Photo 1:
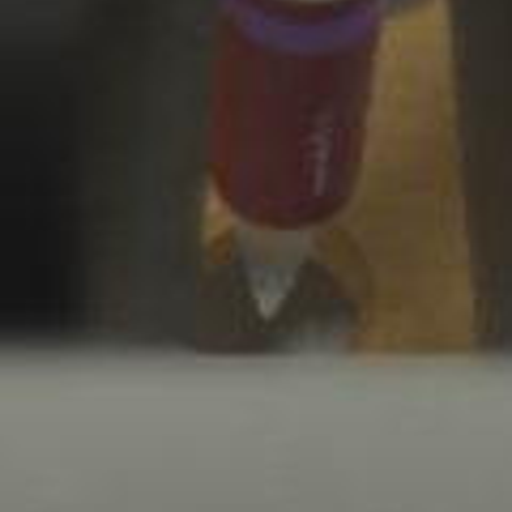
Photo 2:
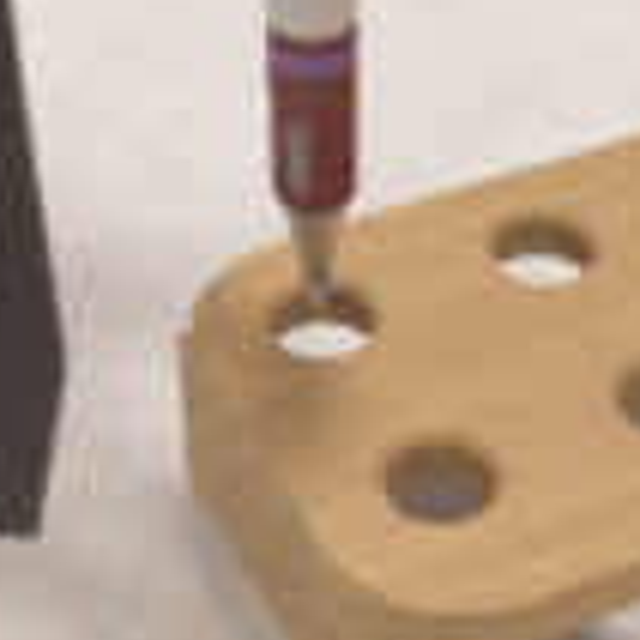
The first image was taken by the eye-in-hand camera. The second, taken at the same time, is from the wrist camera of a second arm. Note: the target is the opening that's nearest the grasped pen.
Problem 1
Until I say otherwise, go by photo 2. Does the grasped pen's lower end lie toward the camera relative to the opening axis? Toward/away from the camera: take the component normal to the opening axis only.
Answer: no
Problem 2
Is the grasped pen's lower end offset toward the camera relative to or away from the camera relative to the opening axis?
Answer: away
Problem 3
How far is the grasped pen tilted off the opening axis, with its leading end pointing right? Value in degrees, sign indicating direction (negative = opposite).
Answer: 0
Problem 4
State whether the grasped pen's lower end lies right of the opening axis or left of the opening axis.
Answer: left
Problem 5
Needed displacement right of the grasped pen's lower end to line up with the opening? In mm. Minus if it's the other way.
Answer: 1
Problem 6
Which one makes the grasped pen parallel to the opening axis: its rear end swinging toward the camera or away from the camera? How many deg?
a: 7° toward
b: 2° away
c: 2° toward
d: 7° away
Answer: d
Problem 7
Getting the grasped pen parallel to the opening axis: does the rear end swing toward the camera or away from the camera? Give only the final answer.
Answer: away
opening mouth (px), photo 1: [269, 296]
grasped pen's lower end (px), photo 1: [267, 311]
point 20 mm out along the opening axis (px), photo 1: [260, 188]
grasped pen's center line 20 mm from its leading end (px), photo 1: [281, 177]
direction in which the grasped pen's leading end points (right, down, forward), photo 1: [-0.01, 0.63, 0.78]
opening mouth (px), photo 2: [322, 314]
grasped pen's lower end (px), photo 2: [316, 307]
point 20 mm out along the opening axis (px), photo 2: [320, 189]
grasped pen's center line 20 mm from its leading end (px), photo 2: [314, 197]
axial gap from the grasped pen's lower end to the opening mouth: 0 mm
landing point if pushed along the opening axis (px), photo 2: [316, 308]
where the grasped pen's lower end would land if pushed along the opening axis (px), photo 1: [267, 312]
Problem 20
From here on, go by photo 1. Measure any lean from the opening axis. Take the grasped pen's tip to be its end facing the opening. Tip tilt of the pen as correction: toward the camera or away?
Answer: As correction, the tip should be tilted 6° away from the camera.
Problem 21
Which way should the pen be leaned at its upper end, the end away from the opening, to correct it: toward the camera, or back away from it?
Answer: Toward the camera
